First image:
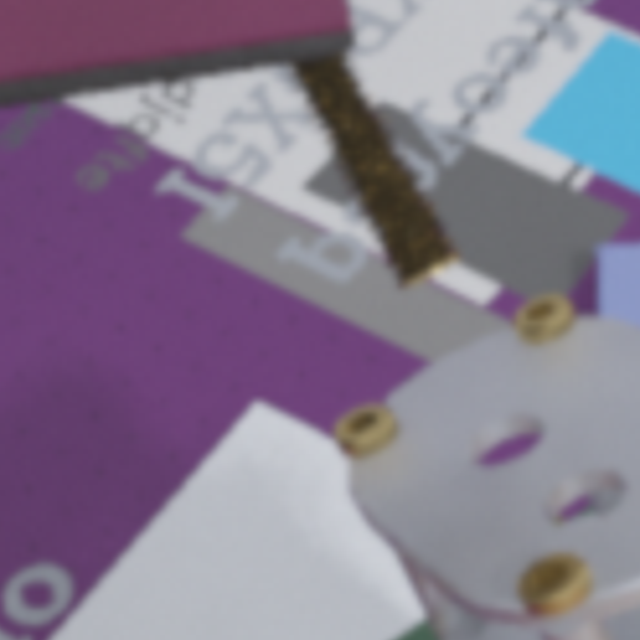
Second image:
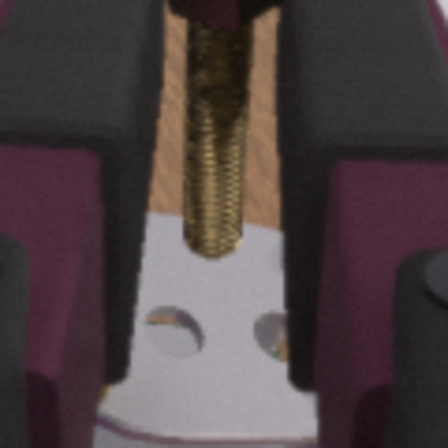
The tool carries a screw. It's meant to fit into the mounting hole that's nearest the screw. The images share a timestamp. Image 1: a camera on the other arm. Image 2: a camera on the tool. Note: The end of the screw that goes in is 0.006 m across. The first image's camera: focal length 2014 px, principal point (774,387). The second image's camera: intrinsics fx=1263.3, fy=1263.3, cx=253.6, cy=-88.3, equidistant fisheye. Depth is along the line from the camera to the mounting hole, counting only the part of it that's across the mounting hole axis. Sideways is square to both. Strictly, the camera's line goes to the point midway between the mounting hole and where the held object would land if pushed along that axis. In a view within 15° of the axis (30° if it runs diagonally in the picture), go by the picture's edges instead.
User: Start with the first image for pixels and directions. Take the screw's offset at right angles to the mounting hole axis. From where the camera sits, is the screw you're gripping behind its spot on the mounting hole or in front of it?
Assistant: Behind

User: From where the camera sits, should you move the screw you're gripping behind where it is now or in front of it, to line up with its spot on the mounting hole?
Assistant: In front

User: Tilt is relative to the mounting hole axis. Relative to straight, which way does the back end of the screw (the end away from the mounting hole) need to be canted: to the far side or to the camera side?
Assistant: Camera side

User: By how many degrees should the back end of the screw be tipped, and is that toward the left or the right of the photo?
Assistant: 5°, toward the right.

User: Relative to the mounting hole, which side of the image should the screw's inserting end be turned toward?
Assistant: Left
